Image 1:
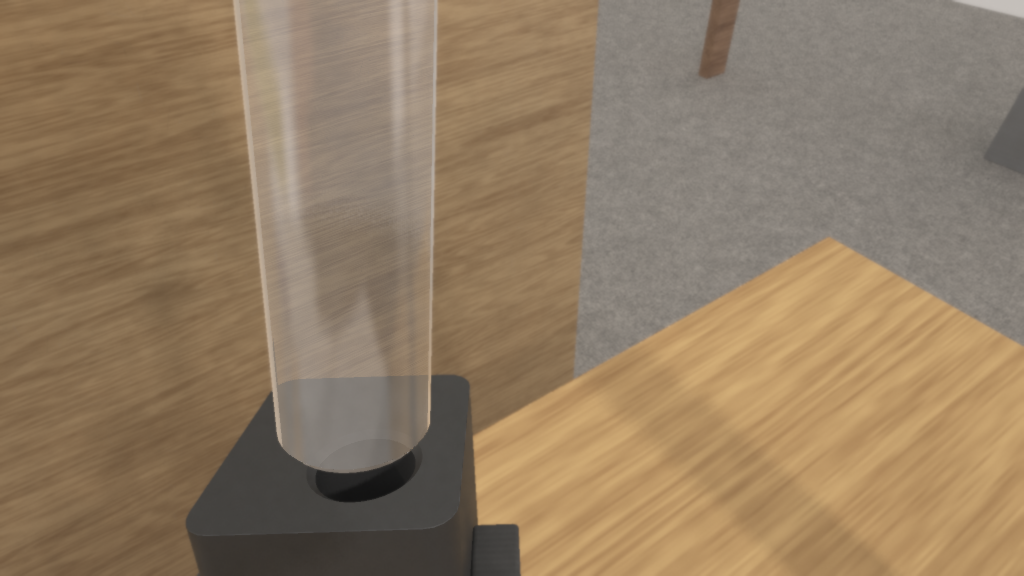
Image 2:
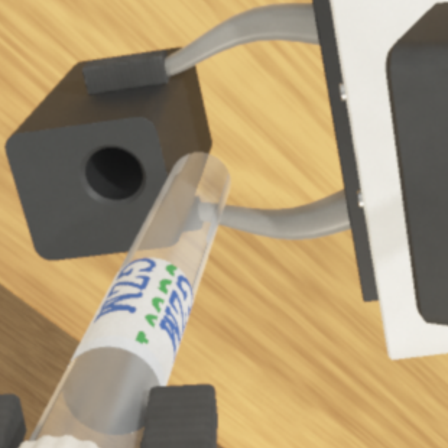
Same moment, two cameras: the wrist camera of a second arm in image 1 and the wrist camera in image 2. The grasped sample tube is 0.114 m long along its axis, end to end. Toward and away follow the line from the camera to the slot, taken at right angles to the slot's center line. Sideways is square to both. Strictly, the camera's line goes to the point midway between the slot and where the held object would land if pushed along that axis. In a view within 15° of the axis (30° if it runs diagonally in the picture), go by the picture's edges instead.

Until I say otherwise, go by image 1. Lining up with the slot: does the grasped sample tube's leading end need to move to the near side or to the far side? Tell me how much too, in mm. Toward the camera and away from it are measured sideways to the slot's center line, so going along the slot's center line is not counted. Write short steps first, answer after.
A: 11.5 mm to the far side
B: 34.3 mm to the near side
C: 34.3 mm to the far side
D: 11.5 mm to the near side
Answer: Image 1: tip at (356, 428), slot at (365, 462)
Image 2: tip at (201, 179), slot at (112, 175)
Let g be the gap along the axis, d the offset away from image 1's camera, and s the offset to the right in image 1
s ≈ -0.5 mm
In image 1 it looks 3.5 mm out along the axis: 0.8 g + 0.59 d = 3.5
In image 2 it looks 19.3 mm across the axis (right is positive): -0.55 d - 0.83 s = 19.3
Solving: g = 29.7 mm, d = -34.3 mm
Final answer: C
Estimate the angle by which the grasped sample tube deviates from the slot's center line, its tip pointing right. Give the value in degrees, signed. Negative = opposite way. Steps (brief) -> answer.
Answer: Tip at (356, 428)
30 mm back along its center line: (344, 126)
If it were straight, that would be at (312, 124)
The difference has a component of 30.9 px right
At about 12.51 px/mm, that's 30.9 / 12.51 = 2.5 mm
Its rear end leans asin(2.5 / 30) = 5° that way, so its tip points left
Final answer: -5
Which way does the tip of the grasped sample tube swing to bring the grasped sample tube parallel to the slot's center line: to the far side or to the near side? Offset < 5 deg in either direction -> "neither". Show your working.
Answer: Tip at (356, 428)
30 mm back along its center line: (344, 126)
If it were straight, that would be at (312, 124)
The difference has a component of 1.8 px to the near side
At about 1.29 px/mm, that's 1.8 / 1.29 = 1.4 mm
Its rear end leans asin(1.4 / 30) = 3° that way, so its tip points to the far side
Final answer: neither
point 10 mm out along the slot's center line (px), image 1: (358, 412)
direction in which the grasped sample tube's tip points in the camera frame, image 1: [-0.07, 0.92, 0.38]
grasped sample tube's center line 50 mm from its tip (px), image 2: (159, 277)
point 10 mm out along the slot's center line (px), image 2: (103, 192)
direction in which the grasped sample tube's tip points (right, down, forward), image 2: [0.06, -0.22, 0.97]
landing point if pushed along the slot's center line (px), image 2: (218, 131)
